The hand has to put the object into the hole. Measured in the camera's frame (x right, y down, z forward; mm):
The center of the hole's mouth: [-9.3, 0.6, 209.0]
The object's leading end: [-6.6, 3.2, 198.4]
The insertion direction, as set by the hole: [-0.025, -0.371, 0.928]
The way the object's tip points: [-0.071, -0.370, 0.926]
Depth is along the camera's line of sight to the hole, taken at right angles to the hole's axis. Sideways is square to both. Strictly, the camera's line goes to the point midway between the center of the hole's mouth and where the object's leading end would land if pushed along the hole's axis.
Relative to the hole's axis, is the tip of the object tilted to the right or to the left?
Left
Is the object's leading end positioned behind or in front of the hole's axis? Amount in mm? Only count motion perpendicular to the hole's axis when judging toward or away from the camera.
2 mm in front
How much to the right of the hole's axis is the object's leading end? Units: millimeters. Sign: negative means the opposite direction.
2
